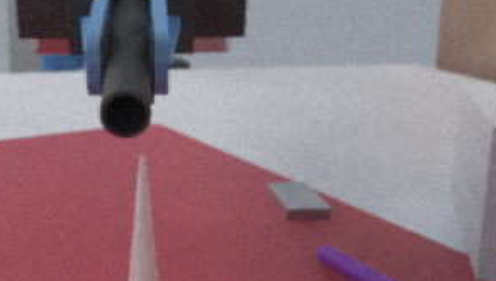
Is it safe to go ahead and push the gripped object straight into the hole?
No. Move the gripped object 4 mm left and 4 mm closer to the camera. Then slide it straight in.
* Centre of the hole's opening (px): (125, 114)
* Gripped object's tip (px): (142, 156)
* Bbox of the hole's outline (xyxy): [104, 95, 146, 133]
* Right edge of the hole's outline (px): (146, 115)
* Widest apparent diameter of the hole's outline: 42 px
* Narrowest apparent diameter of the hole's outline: 38 px
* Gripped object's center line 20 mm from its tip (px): (142, 202)
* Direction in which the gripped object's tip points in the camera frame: [-0.01, -0.36, 0.93]
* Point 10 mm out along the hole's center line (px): (124, 131)
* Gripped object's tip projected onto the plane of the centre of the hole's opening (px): (142, 128)
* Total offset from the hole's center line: 6 mm
